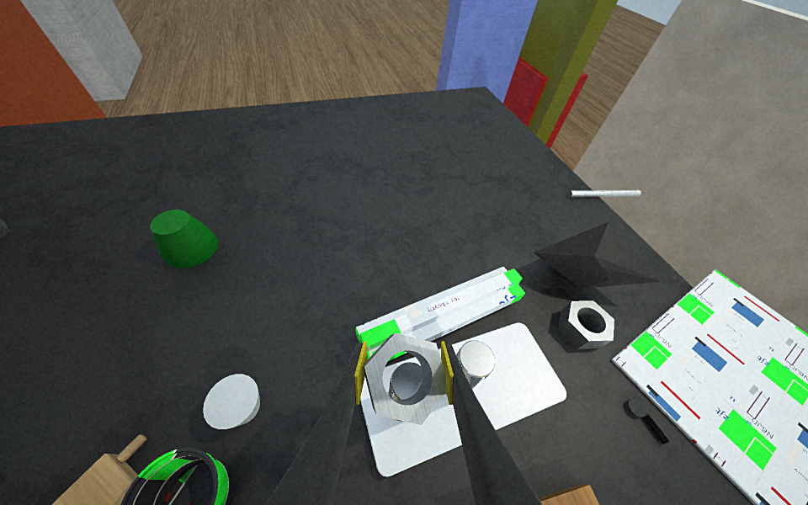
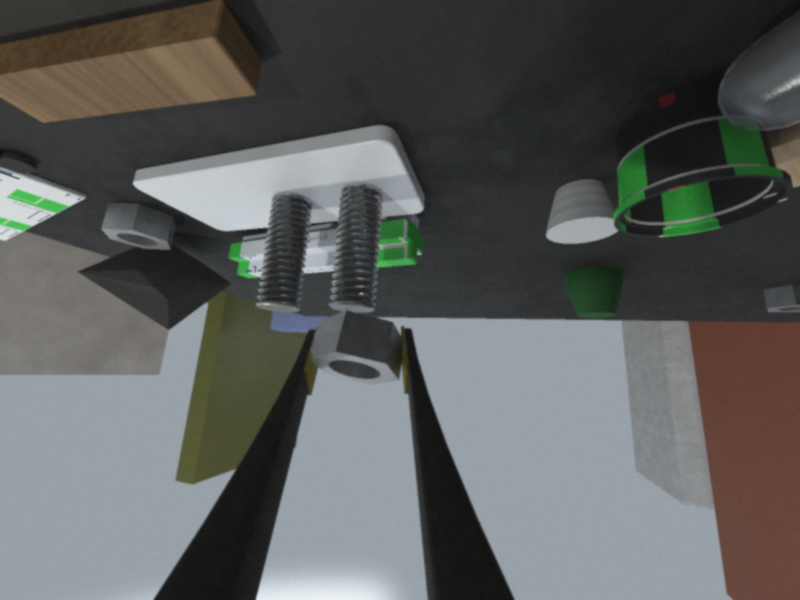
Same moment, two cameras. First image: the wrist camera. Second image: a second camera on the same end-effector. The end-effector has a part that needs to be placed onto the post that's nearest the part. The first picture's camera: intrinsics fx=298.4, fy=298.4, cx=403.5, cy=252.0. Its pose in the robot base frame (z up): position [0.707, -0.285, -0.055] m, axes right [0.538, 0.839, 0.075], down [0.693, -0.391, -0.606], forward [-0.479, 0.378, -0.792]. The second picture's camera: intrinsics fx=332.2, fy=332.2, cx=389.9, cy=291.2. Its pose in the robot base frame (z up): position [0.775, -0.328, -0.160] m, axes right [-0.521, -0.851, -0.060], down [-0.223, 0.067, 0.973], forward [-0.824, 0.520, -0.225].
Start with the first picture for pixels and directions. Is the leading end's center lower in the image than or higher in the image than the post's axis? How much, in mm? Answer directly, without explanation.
higher, 1 mm
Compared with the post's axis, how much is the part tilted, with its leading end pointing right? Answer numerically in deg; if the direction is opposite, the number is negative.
-6
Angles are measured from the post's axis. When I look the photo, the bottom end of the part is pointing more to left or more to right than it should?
left
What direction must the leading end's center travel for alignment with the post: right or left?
right
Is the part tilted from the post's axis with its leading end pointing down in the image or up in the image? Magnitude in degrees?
up, 18 degrees
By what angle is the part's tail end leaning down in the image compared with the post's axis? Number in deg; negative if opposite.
18
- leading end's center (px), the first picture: (400, 374)
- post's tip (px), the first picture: (410, 381)
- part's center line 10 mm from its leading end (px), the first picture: (405, 376)
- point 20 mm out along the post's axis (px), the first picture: (415, 366)
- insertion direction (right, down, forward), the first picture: [-0.07, 0.61, 0.79]
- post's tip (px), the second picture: (352, 308)
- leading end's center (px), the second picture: (363, 331)
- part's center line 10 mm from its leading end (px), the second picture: (356, 359)
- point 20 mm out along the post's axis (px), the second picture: (346, 369)
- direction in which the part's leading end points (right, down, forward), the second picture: [0.16, -0.84, 0.51]
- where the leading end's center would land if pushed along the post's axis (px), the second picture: (364, 309)
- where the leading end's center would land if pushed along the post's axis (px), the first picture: (399, 380)
